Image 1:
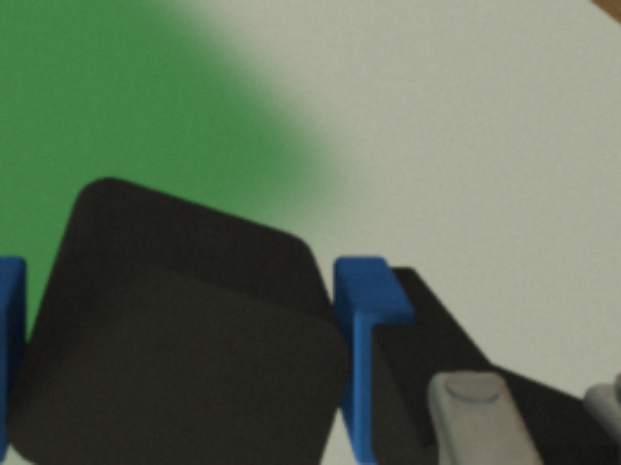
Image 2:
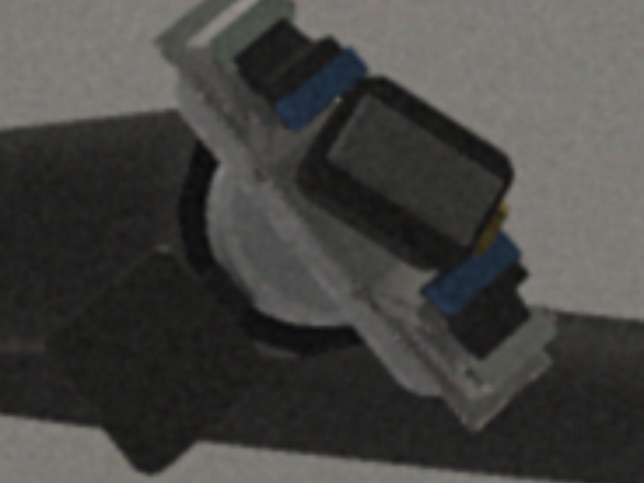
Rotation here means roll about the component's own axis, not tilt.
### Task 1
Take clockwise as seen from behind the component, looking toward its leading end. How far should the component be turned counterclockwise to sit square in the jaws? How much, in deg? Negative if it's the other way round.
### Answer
18
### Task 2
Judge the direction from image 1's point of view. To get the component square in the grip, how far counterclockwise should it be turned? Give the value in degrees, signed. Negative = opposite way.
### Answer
18
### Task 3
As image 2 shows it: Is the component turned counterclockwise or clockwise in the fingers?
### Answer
counterclockwise
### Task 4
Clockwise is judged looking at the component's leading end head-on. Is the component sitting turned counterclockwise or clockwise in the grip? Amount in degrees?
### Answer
counterclockwise, 18°
